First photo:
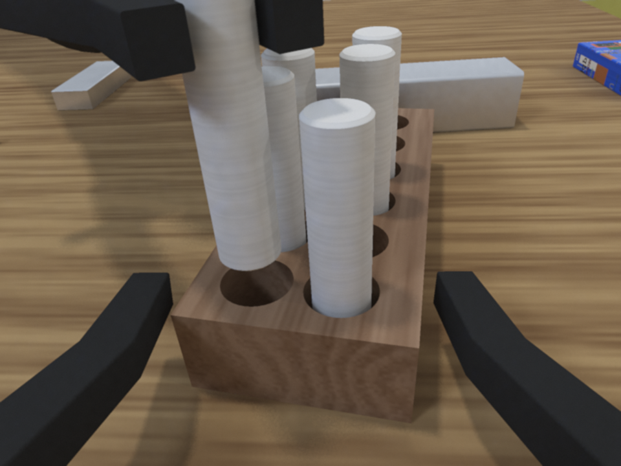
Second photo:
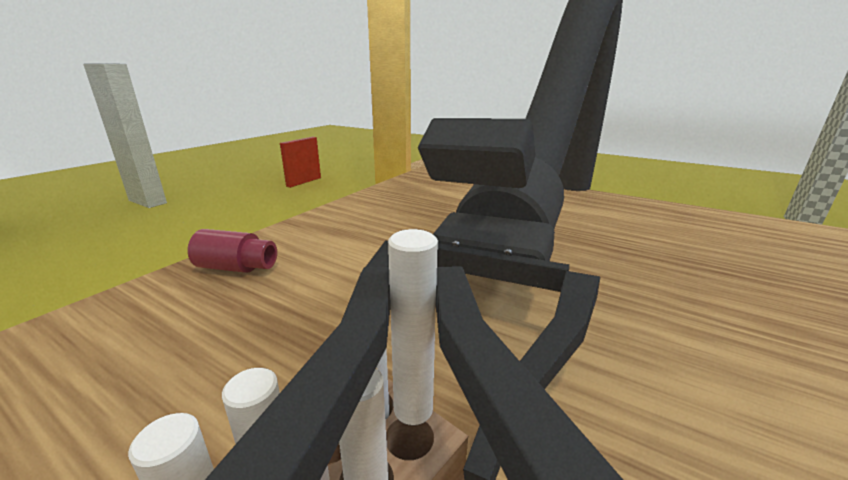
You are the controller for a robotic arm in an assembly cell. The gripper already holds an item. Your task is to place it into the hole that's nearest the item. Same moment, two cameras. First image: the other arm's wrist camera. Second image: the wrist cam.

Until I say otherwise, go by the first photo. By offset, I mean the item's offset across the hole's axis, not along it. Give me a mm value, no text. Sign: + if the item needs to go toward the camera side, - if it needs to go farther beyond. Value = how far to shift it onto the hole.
-3.3

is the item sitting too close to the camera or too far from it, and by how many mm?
too close to the camera, 3.3 mm

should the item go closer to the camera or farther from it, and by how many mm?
farther from the camera, 3.3 mm
